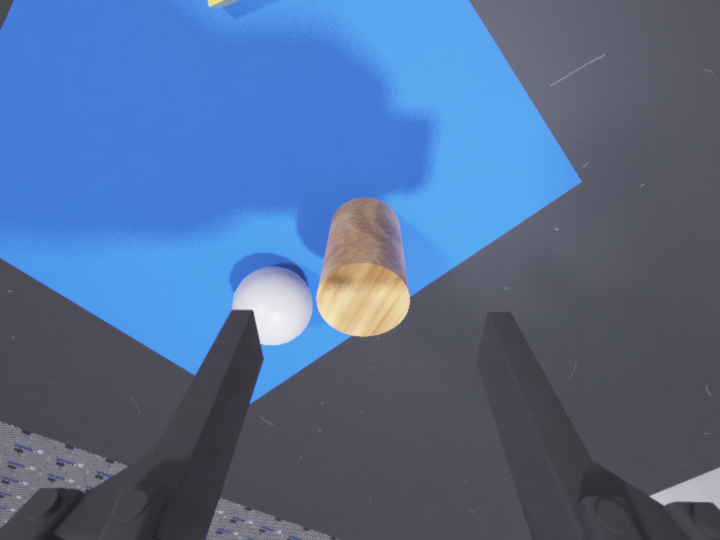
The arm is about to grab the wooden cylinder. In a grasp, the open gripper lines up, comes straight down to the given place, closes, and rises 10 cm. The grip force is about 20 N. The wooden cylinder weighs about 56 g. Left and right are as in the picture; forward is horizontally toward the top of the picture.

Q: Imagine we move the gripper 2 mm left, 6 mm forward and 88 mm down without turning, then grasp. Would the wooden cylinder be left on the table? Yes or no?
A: Yes

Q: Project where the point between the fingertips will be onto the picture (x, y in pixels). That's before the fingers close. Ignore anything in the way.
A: (365, 201)

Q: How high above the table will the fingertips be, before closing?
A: 31 mm
